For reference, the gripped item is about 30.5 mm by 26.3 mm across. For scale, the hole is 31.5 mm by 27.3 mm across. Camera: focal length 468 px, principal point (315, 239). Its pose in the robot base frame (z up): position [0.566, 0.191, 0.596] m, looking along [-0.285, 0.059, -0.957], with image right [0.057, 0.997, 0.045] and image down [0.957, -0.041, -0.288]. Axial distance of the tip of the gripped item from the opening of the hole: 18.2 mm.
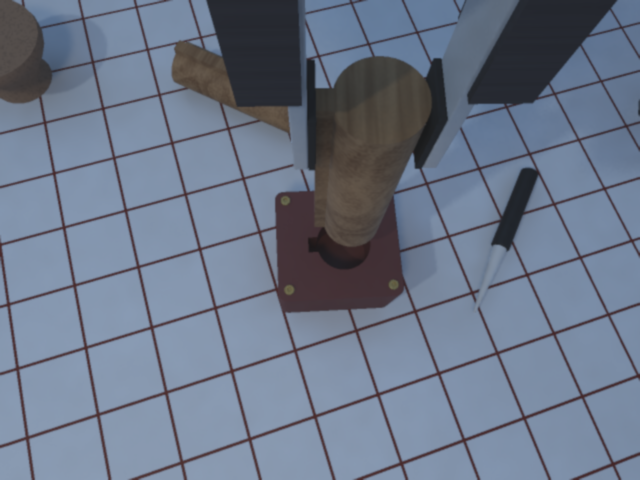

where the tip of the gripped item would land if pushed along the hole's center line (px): (347, 231)
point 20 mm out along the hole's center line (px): (347, 231)
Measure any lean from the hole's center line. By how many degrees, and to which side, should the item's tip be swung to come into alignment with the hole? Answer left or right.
2 degrees, left
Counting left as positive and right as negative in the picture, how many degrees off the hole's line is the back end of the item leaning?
2°
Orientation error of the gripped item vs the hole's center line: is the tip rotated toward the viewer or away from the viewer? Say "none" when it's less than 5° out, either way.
none
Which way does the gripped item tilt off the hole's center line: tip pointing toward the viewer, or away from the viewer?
away
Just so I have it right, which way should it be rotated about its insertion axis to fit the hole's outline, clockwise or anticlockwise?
Anticlockwise
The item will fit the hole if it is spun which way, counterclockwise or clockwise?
counterclockwise
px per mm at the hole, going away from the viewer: 1.9
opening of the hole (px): (343, 243)
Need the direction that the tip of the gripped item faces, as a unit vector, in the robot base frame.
[-0.02, 0.04, -1.00]
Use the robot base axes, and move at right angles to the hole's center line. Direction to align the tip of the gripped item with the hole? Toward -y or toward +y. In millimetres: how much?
2.2 mm -y
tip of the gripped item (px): (351, 219)
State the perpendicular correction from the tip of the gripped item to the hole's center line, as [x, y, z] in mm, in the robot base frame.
[6.2, -2.2, 0.0]
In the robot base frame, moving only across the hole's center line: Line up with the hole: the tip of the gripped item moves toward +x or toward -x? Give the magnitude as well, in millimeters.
6.2 mm +x
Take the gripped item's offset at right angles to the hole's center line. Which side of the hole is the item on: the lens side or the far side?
the far side
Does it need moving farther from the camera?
No.
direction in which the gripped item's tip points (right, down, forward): [-0.01, 0.27, 0.96]
